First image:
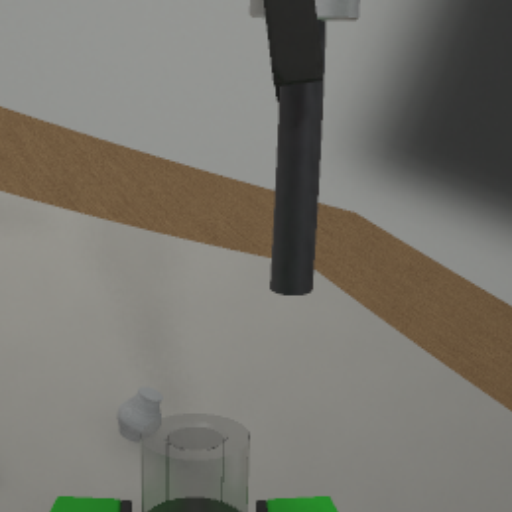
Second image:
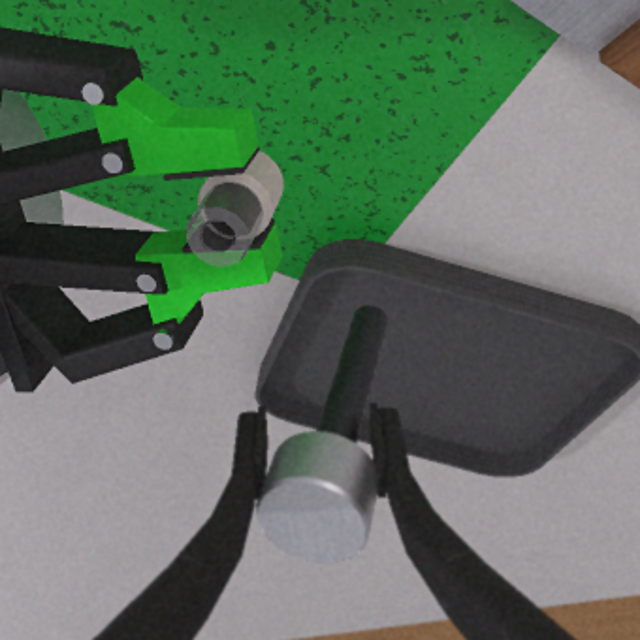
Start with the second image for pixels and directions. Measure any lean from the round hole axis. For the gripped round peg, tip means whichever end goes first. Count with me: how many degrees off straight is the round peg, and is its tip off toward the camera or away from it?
3 degrees, toward the camera.

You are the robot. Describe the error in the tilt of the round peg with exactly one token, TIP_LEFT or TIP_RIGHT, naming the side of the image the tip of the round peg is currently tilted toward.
TIP_RIGHT

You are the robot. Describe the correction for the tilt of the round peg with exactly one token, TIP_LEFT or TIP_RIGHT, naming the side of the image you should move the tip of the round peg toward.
TIP_LEFT

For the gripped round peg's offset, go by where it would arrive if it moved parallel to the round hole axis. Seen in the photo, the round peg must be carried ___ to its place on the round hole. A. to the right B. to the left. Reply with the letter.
B
